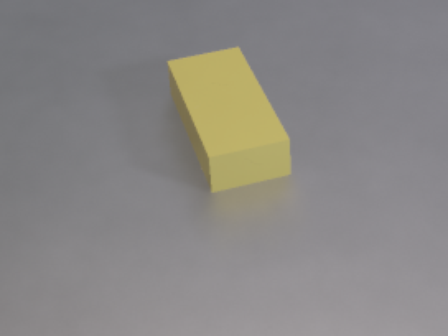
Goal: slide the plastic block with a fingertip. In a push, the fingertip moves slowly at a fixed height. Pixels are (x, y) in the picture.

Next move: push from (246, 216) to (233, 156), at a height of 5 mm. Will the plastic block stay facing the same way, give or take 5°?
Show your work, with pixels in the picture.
In the picture, it goes mostly up.
The center of mass is at (226, 115). Projected to the push's height, it's at (226, 120).
The push's line passes through the center of mass.
Pushing up, through the center of mass, slides it with almost no turn.
Answer: Yes.
